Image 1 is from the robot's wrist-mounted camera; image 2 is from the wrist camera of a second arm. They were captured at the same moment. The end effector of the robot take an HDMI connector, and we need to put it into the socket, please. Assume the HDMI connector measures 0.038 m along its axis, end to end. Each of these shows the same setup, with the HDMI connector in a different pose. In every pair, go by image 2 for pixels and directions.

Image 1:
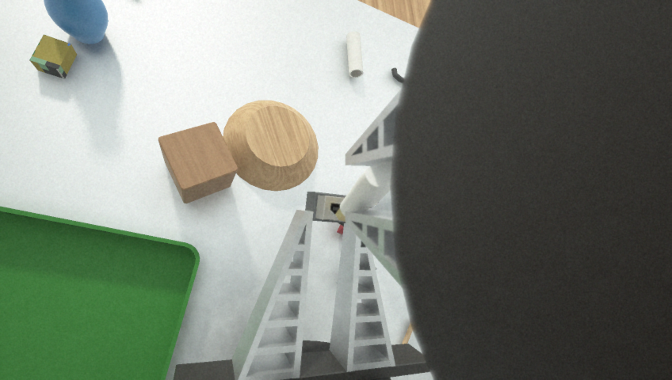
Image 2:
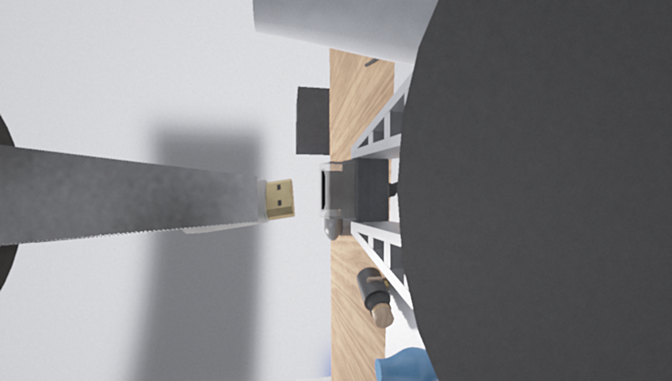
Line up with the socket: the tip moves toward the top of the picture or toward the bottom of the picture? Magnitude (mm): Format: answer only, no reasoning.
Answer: up, 2.0 mm
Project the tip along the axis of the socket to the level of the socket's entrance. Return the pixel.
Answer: (324, 195)

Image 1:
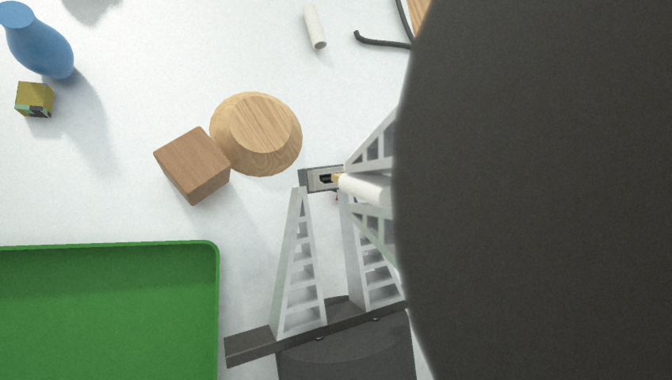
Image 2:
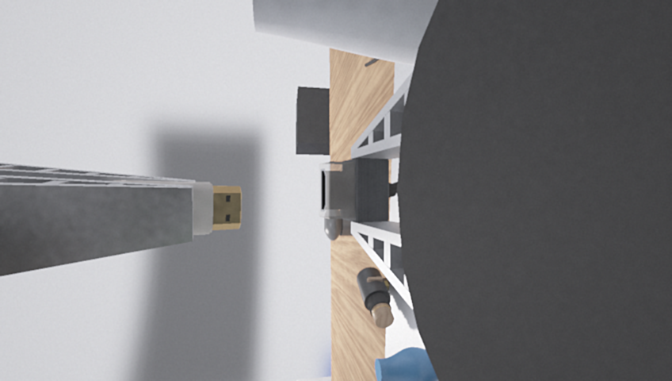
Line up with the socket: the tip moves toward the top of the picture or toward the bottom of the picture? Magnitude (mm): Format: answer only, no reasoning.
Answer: up, 5.7 mm
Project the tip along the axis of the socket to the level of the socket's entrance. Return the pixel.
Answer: (323, 205)

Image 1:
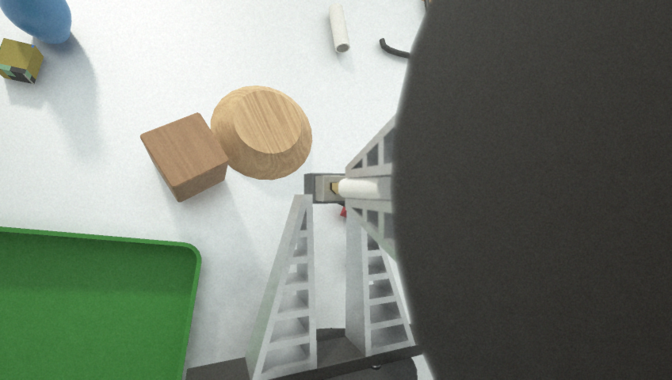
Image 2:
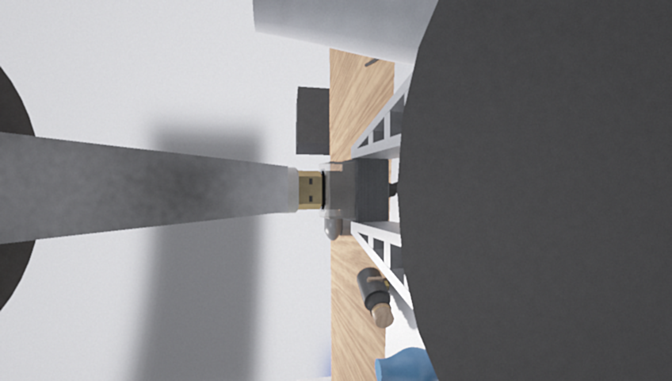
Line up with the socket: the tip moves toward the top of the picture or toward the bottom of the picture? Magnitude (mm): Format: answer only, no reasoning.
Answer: 0.0 mm
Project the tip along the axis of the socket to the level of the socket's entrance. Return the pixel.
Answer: (323, 190)

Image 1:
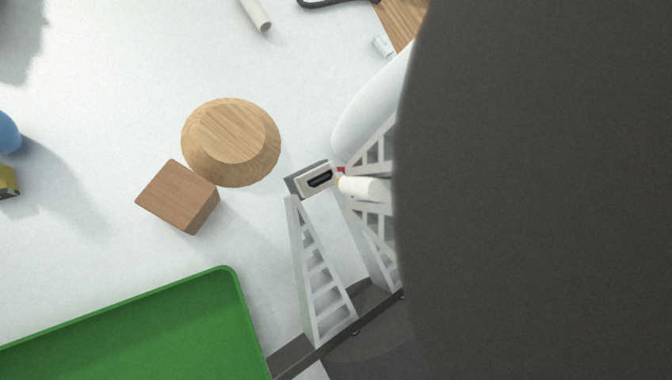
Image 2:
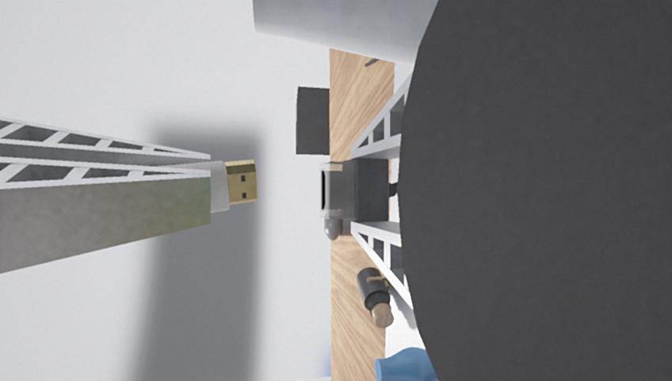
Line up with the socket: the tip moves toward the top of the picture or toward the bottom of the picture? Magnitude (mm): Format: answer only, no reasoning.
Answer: down, 2.7 mm
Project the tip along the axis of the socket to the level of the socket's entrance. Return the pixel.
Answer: (327, 182)

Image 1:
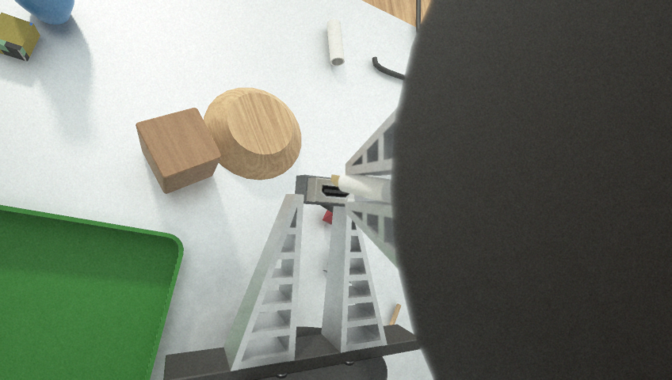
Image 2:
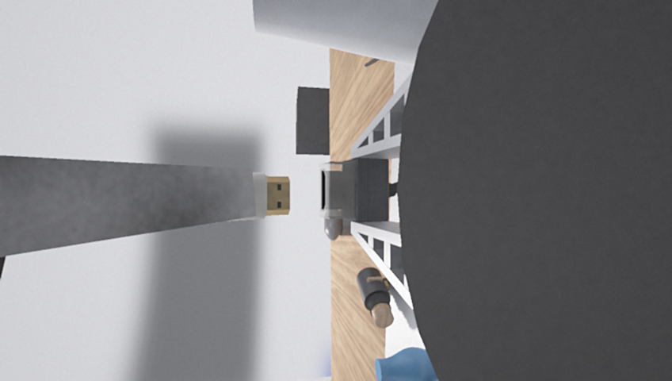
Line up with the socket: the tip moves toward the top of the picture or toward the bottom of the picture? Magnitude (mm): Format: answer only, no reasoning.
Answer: up, 1.9 mm
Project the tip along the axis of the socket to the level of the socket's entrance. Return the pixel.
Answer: (319, 195)

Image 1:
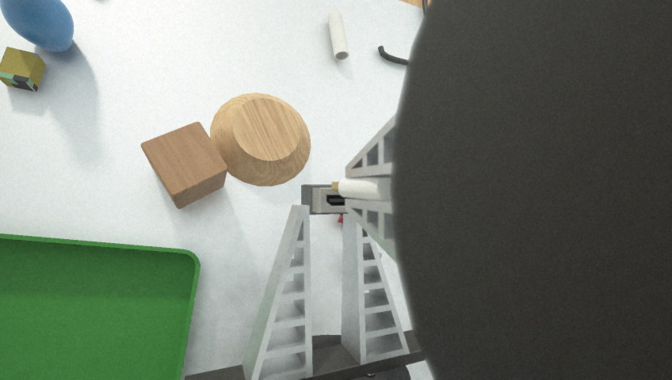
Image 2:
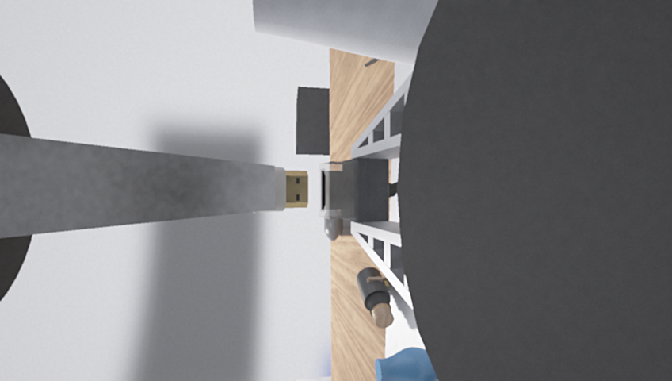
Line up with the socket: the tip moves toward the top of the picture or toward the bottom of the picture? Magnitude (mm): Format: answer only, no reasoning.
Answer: down, 0.3 mm
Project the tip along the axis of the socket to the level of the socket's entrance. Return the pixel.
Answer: (318, 189)
